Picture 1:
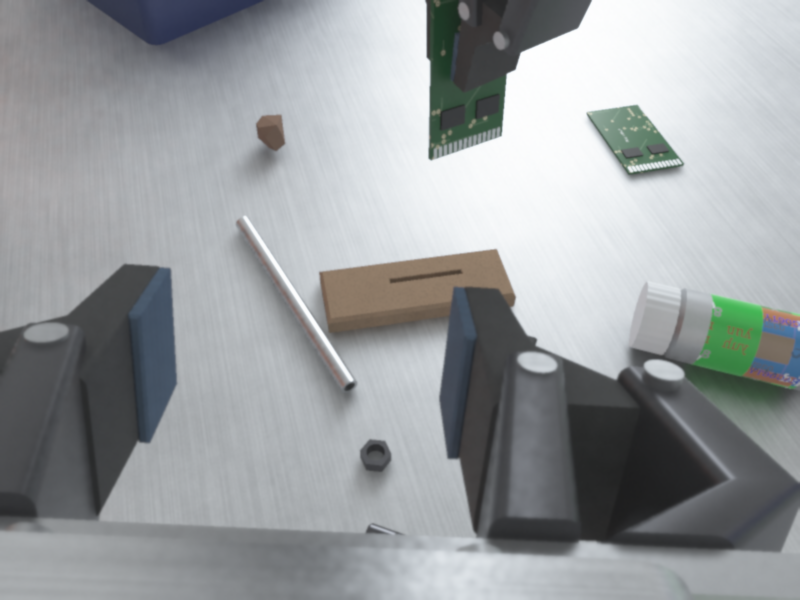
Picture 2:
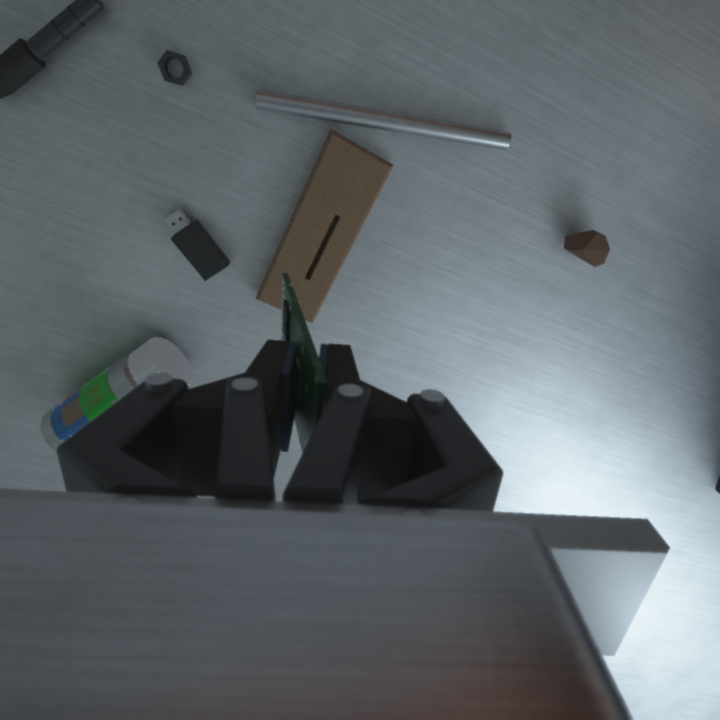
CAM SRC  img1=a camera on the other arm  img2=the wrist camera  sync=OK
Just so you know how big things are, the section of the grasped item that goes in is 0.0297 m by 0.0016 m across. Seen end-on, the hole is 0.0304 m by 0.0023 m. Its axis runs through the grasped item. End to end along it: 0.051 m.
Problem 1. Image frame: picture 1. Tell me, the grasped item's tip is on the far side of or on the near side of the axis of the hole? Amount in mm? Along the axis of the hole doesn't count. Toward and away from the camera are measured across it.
8 mm to the near side
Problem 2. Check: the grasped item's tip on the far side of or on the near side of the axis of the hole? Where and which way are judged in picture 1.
Near side
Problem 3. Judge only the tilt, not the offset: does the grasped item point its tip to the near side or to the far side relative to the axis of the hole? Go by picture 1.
Near side
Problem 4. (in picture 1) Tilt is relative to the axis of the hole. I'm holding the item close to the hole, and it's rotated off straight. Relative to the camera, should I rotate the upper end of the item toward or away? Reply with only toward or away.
toward
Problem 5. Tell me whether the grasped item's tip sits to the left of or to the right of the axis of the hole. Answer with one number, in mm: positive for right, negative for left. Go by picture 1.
10
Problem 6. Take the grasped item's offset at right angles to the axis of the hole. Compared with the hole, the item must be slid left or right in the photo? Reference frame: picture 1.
Left
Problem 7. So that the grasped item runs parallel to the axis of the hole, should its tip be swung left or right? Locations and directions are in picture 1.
Left
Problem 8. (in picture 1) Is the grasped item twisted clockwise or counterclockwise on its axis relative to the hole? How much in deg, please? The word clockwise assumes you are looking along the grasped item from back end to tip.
23 degrees counterclockwise
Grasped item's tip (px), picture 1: (466,147)
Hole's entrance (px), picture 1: (425,276)
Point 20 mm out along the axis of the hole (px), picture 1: (428,241)
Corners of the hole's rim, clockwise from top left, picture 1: (389,278), (461,269), (462,273), (390,283)
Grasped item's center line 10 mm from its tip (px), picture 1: (467,119)
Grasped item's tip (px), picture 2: (284,320)
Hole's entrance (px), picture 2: (321,248)
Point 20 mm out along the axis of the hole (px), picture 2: (323,261)
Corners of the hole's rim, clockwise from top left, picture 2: (335,214), (340,217), (309,280), (304,278)
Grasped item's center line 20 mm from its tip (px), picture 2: (294,358)
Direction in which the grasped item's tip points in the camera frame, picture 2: [-0.27, -0.54, 0.80]
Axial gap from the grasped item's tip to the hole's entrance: 73 mm
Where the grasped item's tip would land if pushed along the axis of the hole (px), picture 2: (291,252)
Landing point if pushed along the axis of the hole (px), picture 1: (449,293)
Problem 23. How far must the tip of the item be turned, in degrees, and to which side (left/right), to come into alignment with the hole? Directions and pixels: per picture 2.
10 degrees, right
